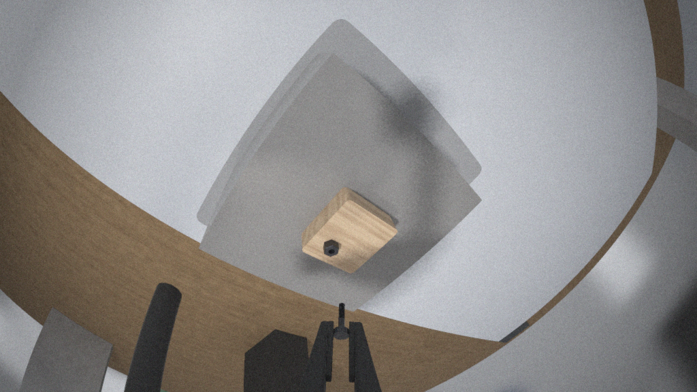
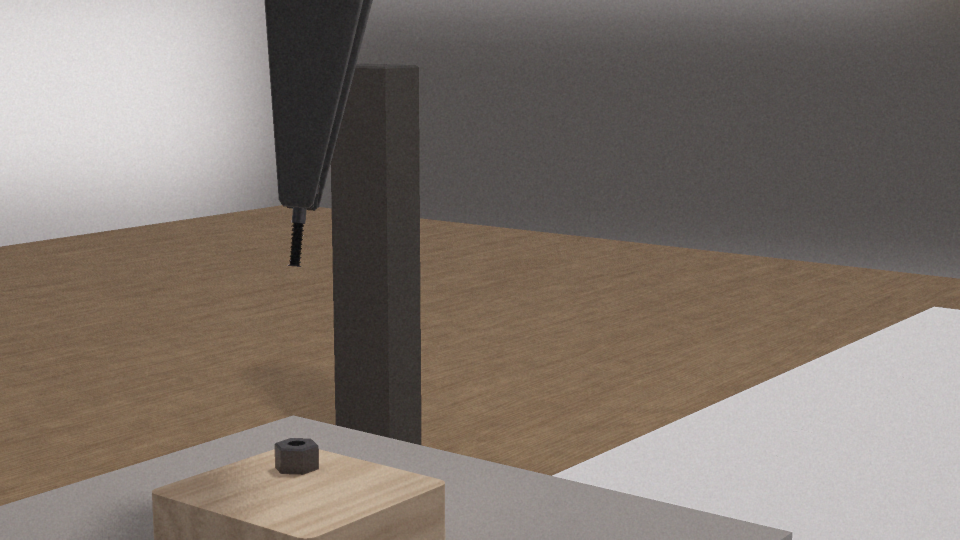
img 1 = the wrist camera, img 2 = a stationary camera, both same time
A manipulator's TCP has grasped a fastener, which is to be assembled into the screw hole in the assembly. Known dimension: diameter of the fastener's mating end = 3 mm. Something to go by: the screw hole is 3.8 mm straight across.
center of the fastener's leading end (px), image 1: (341, 304)
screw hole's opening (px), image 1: (331, 251)
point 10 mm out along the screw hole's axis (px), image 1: (333, 263)
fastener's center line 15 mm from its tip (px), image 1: (341, 329)
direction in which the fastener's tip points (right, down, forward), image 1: [0.00, -0.44, 0.90]
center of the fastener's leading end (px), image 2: (294, 266)
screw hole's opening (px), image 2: (296, 443)
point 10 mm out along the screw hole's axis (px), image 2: (295, 398)
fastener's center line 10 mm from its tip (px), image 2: (298, 219)
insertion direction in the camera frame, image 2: [0.00, 0.98, 0.18]
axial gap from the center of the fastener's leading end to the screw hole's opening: 38.6 mm
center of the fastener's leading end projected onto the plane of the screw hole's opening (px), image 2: (298, 443)
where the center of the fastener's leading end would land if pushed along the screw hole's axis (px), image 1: (331, 251)

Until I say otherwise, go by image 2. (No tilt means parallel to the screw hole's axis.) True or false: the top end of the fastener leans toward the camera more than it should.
False

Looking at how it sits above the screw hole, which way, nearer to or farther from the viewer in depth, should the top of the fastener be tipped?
Toward the viewer

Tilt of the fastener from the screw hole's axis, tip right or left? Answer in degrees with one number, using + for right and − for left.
-7
